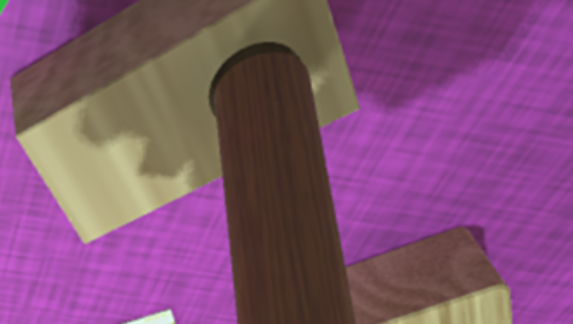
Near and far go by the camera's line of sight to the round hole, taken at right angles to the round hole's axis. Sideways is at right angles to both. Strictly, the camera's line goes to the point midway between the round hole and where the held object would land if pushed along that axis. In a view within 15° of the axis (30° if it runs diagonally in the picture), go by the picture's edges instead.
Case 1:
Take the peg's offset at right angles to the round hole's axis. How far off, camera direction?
0.7 mm too close to the camera.
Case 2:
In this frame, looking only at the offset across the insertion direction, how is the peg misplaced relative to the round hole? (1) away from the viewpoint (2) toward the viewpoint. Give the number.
2
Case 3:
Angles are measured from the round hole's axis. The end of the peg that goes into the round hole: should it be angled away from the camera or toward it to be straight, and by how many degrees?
Away from the camera, 8°
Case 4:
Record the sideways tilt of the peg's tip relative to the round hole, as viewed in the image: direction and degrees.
Right, 12°
